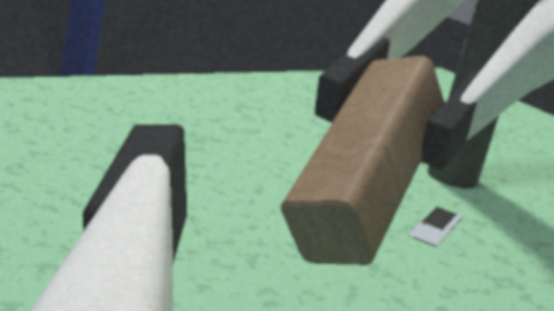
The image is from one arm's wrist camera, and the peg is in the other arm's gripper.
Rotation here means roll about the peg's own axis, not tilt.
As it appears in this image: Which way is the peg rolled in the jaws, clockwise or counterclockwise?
counterclockwise

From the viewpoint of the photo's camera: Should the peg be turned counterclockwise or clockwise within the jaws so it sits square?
clockwise
